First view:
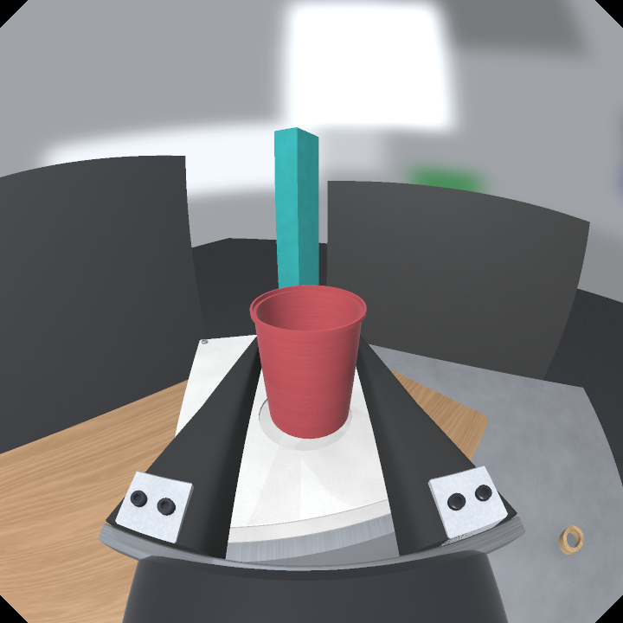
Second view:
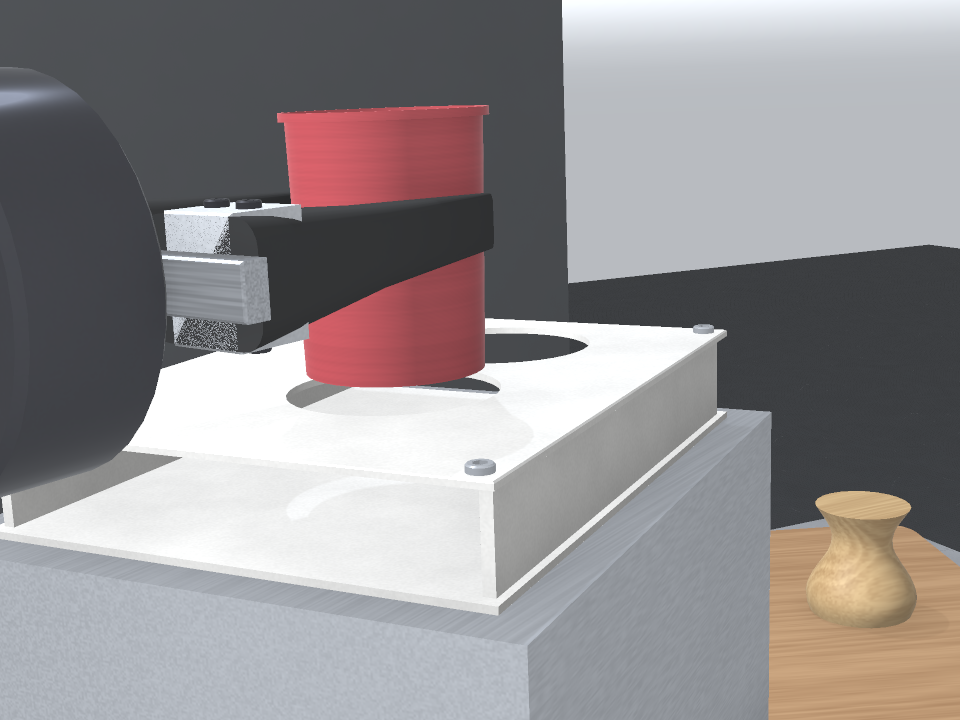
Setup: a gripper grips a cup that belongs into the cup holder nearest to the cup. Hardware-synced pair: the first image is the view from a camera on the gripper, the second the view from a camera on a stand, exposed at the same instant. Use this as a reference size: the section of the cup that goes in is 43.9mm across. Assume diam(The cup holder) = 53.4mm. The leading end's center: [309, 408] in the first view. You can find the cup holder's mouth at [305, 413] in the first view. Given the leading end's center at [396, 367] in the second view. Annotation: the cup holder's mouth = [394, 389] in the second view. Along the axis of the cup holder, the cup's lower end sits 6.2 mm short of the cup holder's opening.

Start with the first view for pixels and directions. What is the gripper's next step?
It's lined up and straight, so slide it straight in.
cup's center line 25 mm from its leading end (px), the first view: [308, 373]
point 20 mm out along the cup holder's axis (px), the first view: [304, 387]
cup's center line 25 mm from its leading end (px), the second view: [391, 266]
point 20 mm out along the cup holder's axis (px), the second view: [390, 310]
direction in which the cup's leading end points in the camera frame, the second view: [0.04, 0.98, 0.20]
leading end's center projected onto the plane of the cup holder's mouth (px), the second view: [397, 392]
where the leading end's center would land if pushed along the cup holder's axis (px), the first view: [309, 415]
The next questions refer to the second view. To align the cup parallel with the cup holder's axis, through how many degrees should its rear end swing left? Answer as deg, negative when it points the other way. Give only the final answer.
0.0
